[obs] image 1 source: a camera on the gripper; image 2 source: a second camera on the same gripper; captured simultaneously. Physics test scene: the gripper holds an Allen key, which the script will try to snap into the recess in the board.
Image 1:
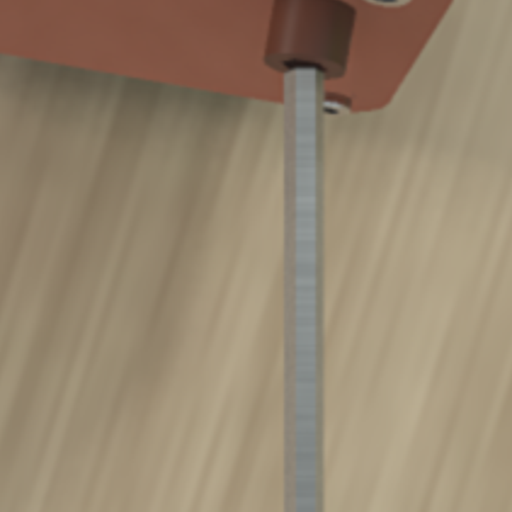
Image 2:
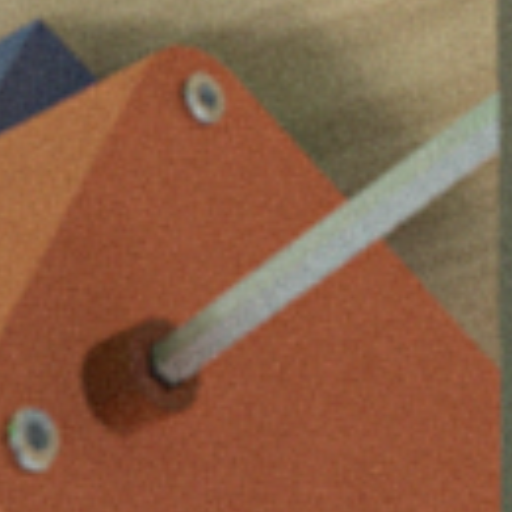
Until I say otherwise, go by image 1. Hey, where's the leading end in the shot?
(304, 71)

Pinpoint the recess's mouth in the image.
(304, 66)

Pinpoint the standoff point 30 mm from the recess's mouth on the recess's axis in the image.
(241, 428)

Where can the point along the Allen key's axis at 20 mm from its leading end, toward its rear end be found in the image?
(304, 316)

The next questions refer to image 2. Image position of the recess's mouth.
(165, 364)

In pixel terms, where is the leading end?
(169, 362)

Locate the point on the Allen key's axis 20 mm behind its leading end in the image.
(347, 231)

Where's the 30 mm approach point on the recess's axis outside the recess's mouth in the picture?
(495, 217)

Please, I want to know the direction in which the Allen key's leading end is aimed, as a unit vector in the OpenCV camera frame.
[-0.65, 0.57, 0.50]

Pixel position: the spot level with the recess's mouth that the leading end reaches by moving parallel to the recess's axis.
(165, 364)

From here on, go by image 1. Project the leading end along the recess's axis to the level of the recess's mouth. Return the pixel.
(305, 66)

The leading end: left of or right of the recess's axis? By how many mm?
0 mm

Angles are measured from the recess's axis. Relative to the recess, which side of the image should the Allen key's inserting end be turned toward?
Right

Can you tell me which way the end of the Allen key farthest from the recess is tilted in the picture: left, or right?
Right

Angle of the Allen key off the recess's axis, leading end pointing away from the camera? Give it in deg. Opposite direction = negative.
-1

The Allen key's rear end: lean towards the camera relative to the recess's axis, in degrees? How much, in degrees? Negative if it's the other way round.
-1
